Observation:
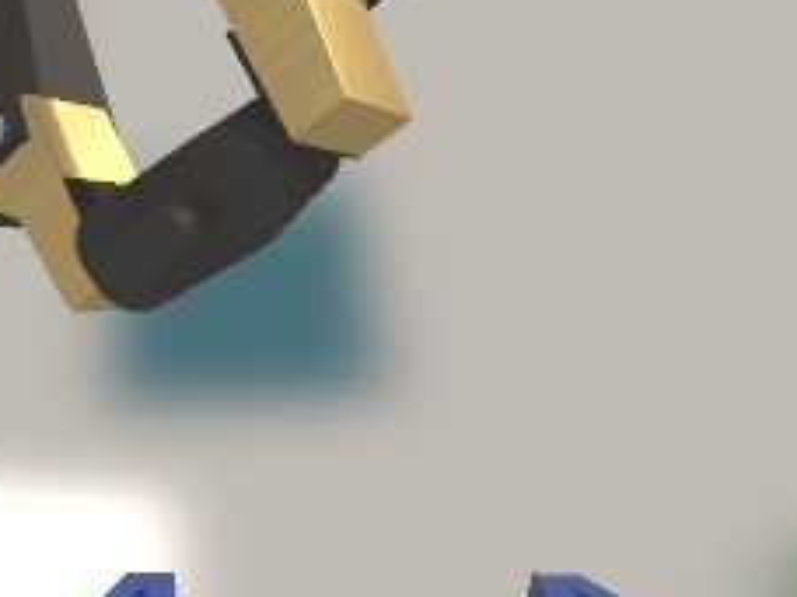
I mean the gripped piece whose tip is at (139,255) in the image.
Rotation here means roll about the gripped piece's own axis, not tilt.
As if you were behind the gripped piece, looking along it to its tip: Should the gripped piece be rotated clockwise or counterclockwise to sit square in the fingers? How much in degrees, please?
4.8° clockwise
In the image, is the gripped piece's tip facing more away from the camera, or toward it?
Toward
